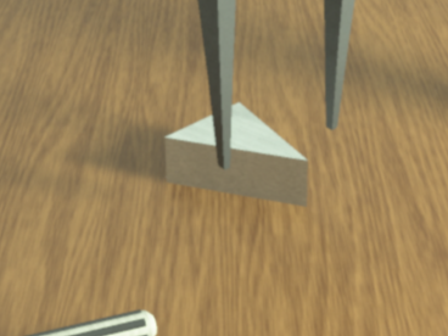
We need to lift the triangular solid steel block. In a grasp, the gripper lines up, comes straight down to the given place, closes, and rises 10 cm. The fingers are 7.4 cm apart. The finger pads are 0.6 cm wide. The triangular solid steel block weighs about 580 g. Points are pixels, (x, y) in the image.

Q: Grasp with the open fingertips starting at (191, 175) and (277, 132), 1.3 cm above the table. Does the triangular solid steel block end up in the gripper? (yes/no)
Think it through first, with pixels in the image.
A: Way in: clear.
The fingers overlap it by 1.6 cm from their tips.
Width at the pads: 4.8 cm
Once gripped, the pads press on it about 20° from head-on.
Weight: about 580 g
Center of mass: (236, 154), 0.4 cm horizontally from the middle of where it's gripped
The pads can hold that.
Answer: yes
